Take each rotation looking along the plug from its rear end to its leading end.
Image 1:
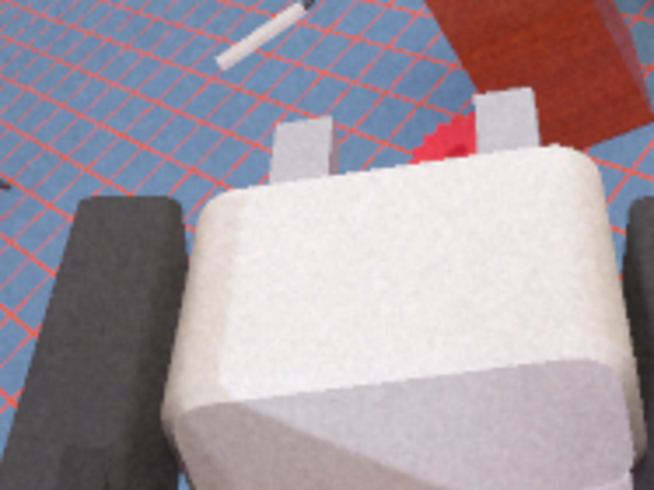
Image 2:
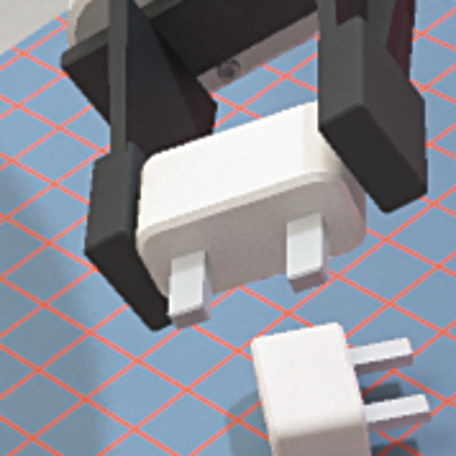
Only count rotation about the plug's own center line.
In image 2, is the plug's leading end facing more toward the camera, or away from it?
toward
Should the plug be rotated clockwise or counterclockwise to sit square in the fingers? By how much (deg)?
clockwise, 10.9°
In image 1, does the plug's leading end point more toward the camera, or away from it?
away
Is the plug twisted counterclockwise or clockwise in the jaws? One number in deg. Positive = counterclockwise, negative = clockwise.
+10.9
